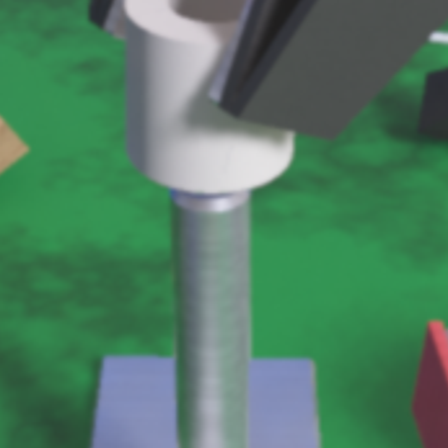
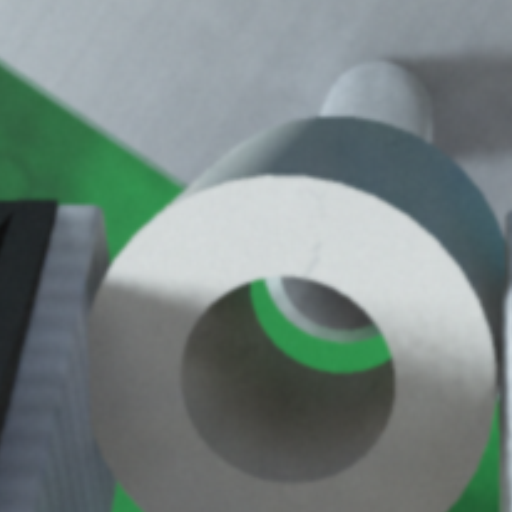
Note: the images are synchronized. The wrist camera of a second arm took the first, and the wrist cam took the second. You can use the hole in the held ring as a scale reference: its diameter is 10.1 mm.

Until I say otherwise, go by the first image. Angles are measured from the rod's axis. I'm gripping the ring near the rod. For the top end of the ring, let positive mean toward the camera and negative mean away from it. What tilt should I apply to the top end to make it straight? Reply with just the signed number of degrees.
-3.5
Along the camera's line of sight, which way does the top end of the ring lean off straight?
Toward the camera
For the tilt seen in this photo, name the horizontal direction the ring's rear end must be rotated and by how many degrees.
Left, 2.2°
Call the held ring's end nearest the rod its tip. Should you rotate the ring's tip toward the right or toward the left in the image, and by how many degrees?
Toward the right, 2.2°
